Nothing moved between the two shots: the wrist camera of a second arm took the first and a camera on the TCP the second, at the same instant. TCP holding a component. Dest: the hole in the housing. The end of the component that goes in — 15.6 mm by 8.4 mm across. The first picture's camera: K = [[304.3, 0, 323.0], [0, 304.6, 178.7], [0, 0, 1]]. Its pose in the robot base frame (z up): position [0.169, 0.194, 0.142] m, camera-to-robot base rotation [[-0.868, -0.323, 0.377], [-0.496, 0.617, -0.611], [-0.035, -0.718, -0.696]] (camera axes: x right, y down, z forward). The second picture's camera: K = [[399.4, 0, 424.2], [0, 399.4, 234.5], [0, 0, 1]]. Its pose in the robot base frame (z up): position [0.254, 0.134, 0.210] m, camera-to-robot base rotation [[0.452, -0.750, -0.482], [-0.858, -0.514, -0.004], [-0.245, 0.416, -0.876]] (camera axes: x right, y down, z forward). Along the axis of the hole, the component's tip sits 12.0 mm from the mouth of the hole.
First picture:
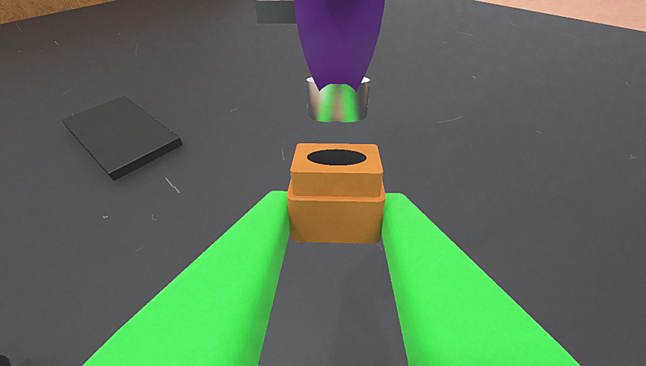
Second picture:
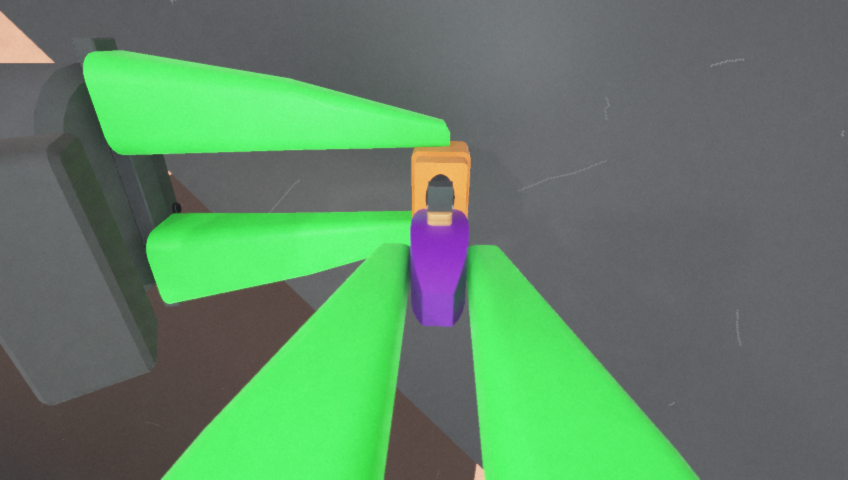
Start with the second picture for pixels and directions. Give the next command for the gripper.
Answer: It's lined up and straight, so slide it straight in.
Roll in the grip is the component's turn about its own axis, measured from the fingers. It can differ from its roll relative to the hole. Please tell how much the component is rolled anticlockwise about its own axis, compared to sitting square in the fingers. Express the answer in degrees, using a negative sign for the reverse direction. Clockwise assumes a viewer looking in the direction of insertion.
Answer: 0
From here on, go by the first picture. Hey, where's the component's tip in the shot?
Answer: (337, 116)
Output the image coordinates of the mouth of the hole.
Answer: (336, 157)
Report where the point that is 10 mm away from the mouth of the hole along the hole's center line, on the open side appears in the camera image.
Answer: (337, 124)
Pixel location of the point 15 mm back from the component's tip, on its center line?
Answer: (338, 56)
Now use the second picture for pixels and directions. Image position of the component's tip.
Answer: (439, 212)
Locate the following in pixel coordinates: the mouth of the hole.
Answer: (440, 198)
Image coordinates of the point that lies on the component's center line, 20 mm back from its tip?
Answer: (439, 242)
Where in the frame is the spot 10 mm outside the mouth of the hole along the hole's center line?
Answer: (439, 210)
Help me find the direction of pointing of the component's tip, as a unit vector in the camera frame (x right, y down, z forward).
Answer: [0.04, -0.45, 0.89]
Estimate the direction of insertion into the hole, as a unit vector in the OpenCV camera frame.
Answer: [0.04, -0.45, 0.89]
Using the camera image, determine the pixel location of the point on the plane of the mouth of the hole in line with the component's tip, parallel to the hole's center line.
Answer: (440, 198)
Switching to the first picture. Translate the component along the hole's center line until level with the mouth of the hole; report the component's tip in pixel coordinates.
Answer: (336, 157)
